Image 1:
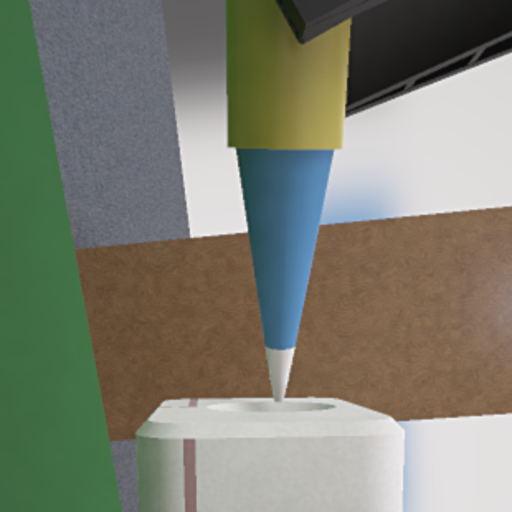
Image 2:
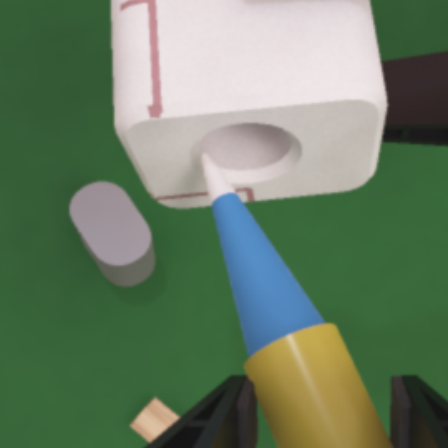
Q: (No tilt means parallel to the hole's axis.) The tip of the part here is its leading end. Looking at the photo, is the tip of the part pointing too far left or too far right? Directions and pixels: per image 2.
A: It's pointing too far left.
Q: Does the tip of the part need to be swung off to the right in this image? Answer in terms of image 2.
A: Yes.
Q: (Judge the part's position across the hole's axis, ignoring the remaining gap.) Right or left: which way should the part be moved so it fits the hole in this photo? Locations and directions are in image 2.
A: right
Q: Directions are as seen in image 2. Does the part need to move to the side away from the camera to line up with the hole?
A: Yes
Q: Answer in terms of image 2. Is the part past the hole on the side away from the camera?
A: No
